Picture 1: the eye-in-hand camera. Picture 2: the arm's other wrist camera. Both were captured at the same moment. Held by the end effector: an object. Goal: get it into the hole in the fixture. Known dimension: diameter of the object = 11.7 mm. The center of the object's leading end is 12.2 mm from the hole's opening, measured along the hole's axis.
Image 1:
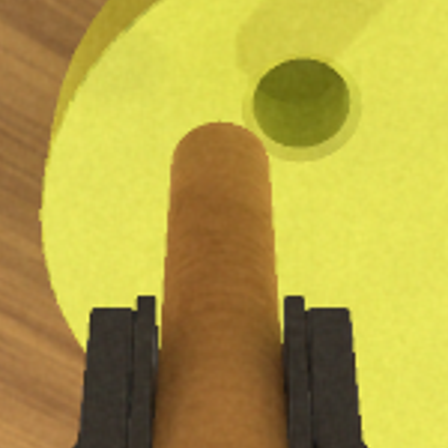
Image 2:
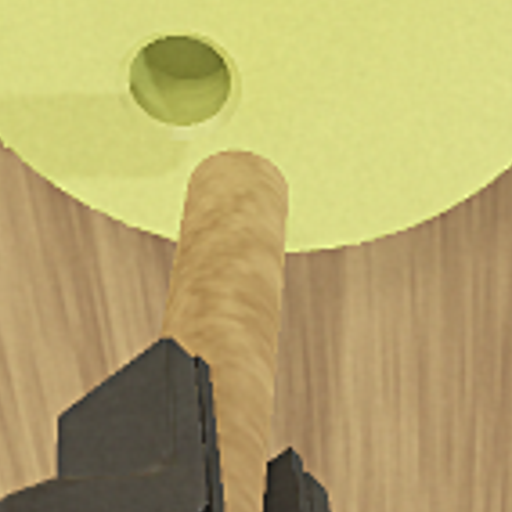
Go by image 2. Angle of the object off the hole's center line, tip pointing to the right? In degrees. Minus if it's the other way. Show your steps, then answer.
Tip at (238, 188)
30 mm back along its center line: (217, 349)
If it were straight, that would be at (224, 340)
The difference has a component of 5.1 px to the left
At about 10.09 px/mm, that's 5.1 / 10.09 = 0.5 mm
Its tail end leans asin(0.5 / 30) = 1° that way, so its tip points to the right
Answer: 1
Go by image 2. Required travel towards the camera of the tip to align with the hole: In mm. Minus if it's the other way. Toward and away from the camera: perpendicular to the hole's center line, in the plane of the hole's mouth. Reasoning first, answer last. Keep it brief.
Image 2: tip at (238, 188), hole at (178, 86)
Image 1: tip at (220, 163), hole at (302, 108)
Let g be the gap along the axis, d the offset away from image 2's camera, and s the offset to the right in image 2
s ≈ 8.5 mm
In image 2 it looks 10.5 mm out along the axis: 0.45 g + 0.89 d - 0.05 s = 10.5
In image 1 it looks 5.1 mm out along the axis: 0.43 g - 0.74 d + 0.51 s = 5.1
Solving: g = 12.2 mm, d = 6.1 mm
Answer: 6.1
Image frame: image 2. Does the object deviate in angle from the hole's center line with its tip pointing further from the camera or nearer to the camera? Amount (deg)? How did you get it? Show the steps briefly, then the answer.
Tip at (238, 188)
30 mm back along its center line: (217, 349)
If it were straight, that would be at (224, 340)
The difference has a component of 9.9 px further from the camera
At about 8.06 px/mm, that's 9.9 / 8.06 = 1.2 mm
Its tail end leans asin(1.2 / 30) = 2° that way, so its tip points nearer to the camera
Answer: Nearer, 2 degrees
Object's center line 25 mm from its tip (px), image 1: (220, 265)
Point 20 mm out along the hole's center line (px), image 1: (312, 184)
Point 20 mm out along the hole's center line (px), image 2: (164, 166)
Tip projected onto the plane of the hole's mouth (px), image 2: (243, 139)
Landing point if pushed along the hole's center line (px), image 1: (218, 118)
